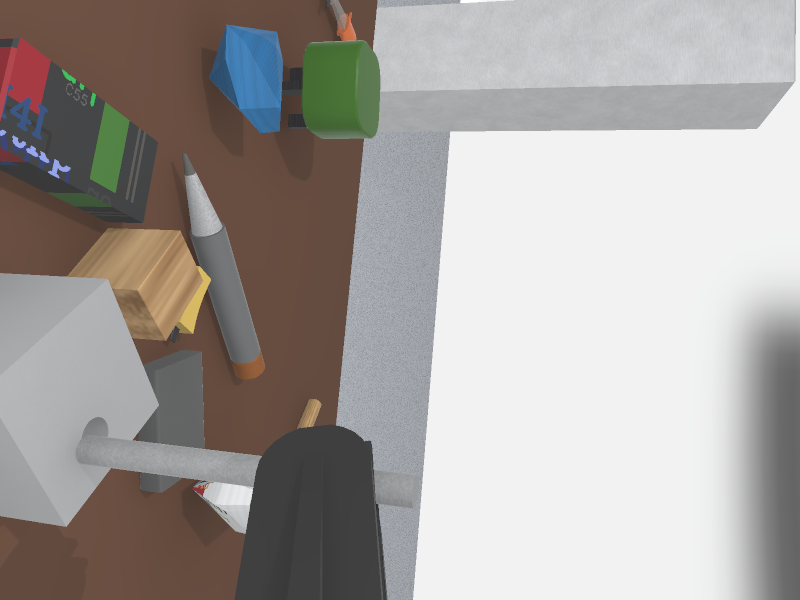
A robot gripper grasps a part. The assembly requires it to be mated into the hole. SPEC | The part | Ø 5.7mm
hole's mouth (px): (95, 436)
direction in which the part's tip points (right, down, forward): [-0.97, -0.05, 0.23]
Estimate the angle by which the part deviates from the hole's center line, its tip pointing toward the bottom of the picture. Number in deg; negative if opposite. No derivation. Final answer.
0
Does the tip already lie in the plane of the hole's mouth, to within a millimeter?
yes
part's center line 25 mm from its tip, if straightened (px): (198, 464)
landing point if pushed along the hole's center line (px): (84, 449)
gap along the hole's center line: 0.4 mm
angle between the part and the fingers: 72 degrees
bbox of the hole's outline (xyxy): [81, 417, 108, 455]
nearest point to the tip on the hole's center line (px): (96, 436)
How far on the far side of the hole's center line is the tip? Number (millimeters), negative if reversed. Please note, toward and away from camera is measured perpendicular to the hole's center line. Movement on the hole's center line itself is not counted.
-2.2
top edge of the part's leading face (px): (90, 435)
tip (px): (86, 449)
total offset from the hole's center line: 3.5 mm
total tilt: 0 degrees
